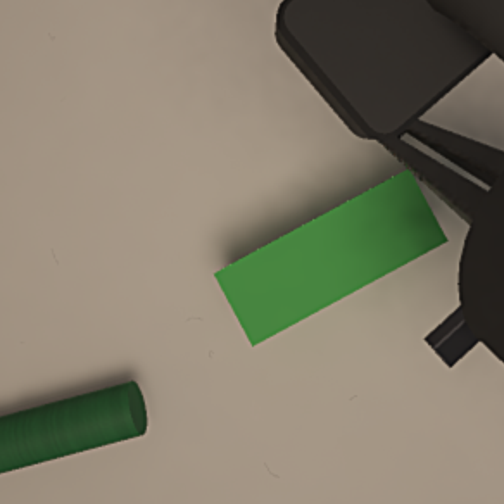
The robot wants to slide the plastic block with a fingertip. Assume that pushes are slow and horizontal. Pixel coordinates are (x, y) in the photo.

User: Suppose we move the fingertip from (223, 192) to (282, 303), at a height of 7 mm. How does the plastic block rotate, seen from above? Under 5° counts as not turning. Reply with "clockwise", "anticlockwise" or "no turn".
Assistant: anticlockwise
